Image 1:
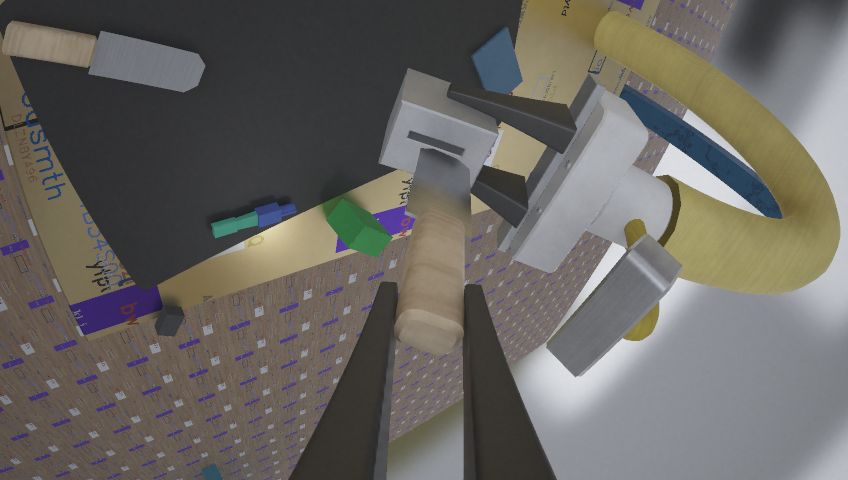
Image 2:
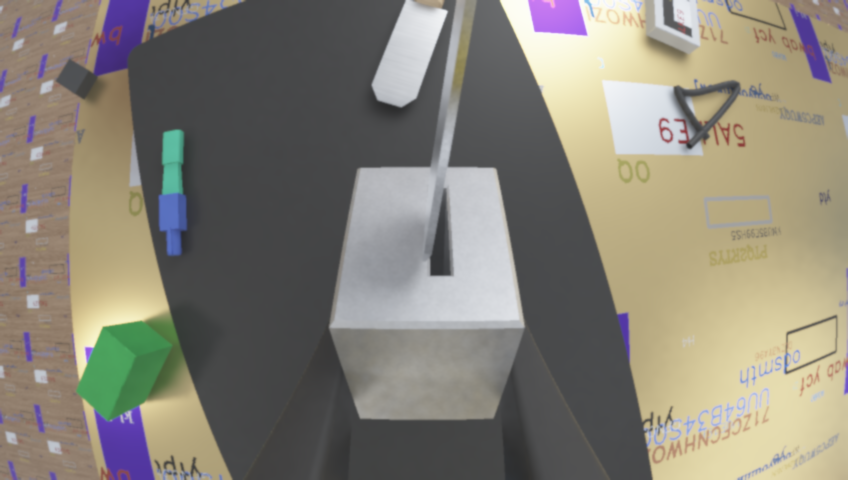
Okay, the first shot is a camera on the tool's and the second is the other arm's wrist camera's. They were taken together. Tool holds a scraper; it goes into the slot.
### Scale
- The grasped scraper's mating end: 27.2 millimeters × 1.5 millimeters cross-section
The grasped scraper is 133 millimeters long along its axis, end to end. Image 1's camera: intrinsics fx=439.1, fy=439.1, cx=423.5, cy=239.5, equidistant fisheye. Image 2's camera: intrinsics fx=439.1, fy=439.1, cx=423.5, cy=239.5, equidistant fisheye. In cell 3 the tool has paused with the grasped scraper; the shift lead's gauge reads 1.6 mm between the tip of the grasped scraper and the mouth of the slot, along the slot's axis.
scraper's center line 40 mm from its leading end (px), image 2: [453, 69]
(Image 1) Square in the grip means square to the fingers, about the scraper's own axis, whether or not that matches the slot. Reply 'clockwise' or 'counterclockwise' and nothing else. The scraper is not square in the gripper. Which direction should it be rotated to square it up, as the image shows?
counterclockwise
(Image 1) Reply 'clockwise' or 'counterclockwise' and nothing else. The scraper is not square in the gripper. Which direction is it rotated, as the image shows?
clockwise
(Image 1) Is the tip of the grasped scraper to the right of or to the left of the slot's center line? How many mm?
right, 4.8 mm
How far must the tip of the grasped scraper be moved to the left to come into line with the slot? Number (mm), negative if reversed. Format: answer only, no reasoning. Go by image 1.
4.8
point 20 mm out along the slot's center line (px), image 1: [435, 163]
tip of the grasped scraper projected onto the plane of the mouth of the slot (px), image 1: [445, 152]
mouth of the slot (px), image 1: [436, 143]
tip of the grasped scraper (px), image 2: [425, 240]
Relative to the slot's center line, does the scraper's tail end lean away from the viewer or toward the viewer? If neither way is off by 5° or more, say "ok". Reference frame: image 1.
toward
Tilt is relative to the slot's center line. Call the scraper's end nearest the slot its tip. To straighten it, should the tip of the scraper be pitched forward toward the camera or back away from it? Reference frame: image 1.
The tip should be pitched forward toward the camera.
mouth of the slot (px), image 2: [439, 225]
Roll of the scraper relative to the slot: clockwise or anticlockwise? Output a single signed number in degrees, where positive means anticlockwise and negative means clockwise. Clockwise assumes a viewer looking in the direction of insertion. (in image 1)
-3
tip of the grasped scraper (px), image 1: [445, 154]
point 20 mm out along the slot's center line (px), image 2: [440, 156]
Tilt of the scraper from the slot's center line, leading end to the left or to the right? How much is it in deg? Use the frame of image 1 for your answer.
right, 2°
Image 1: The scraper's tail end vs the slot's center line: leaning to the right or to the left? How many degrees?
left, 2°
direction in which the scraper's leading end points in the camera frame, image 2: [-0.12, 0.76, 0.64]
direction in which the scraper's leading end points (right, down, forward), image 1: [0.08, -0.53, 0.84]
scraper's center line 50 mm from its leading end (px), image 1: [441, 197]
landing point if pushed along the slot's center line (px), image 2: [425, 245]
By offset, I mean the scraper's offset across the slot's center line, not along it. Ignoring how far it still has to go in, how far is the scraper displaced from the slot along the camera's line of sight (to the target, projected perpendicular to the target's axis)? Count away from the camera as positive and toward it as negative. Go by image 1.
+5.3 mm
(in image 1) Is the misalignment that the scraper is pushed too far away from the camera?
Yes
